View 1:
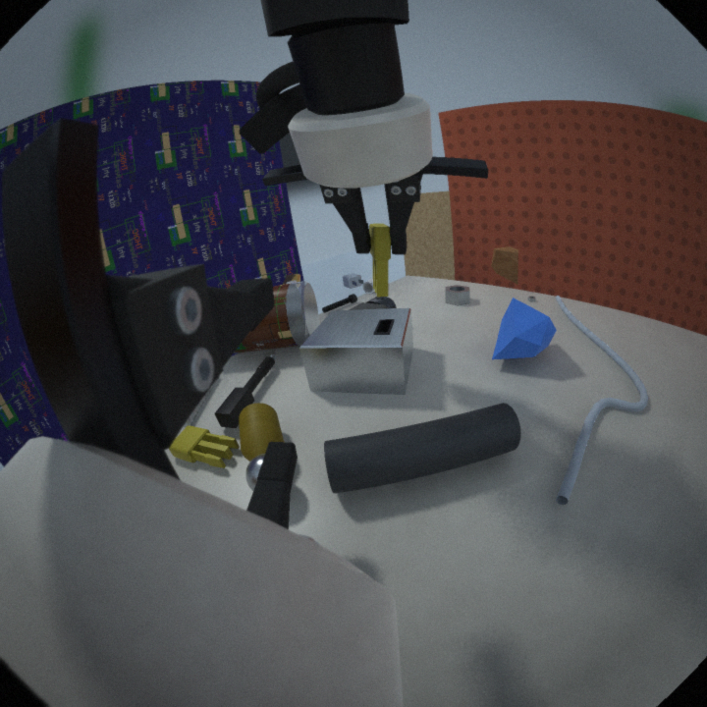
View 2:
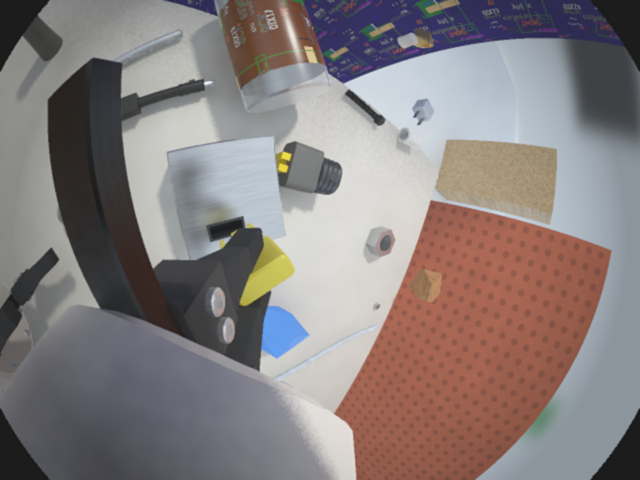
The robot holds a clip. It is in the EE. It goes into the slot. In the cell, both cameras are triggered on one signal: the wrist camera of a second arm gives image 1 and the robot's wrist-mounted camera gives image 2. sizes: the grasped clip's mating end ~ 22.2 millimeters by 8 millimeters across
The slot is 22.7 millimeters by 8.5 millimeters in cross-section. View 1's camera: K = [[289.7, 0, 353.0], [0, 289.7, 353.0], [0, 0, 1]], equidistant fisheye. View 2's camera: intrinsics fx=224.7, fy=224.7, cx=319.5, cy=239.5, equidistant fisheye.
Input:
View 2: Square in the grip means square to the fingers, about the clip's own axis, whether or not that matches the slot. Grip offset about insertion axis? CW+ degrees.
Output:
-20°
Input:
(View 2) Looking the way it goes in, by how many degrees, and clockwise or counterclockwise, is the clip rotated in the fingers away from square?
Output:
It's rotated 20° counterclockwise away from square.
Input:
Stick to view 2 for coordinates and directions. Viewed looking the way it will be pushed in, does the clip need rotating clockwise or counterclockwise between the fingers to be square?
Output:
clockwise
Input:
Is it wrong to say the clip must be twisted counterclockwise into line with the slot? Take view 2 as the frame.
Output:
Yes
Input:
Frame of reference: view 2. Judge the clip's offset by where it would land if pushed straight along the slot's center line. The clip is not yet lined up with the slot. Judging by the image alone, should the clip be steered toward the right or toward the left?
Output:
Toward the left
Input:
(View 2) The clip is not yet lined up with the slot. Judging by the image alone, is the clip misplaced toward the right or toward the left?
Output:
Toward the right
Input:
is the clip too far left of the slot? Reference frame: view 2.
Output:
no
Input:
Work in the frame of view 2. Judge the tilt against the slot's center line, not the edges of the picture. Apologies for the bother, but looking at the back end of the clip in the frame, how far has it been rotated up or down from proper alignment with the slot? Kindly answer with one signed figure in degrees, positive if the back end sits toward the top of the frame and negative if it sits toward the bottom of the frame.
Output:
-6°
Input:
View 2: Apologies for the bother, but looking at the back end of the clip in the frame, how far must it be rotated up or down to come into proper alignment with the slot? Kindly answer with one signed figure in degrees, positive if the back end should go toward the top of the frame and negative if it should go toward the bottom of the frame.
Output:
+6°
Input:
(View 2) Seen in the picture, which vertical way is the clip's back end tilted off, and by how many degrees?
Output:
Down, 6°
